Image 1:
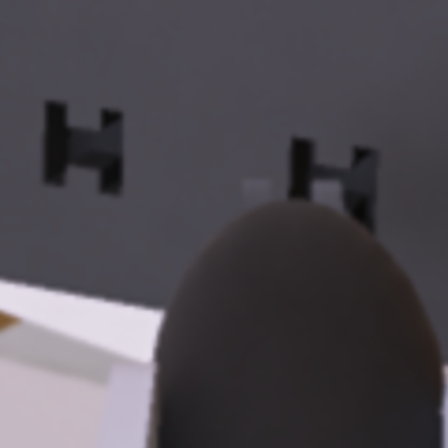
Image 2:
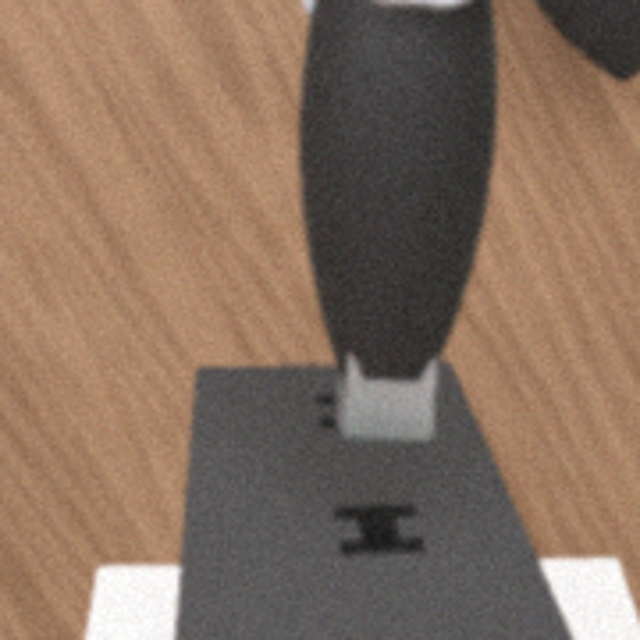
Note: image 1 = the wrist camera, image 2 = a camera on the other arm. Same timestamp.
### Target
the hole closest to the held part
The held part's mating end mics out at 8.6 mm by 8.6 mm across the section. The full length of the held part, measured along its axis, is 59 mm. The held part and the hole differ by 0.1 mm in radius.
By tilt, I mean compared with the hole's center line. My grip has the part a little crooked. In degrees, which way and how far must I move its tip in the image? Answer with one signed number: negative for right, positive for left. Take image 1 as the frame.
-21°
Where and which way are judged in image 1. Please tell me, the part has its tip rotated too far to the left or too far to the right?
Too far to the left.
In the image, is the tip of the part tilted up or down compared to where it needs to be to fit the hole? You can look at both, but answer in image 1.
up
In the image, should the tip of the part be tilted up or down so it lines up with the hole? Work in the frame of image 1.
down
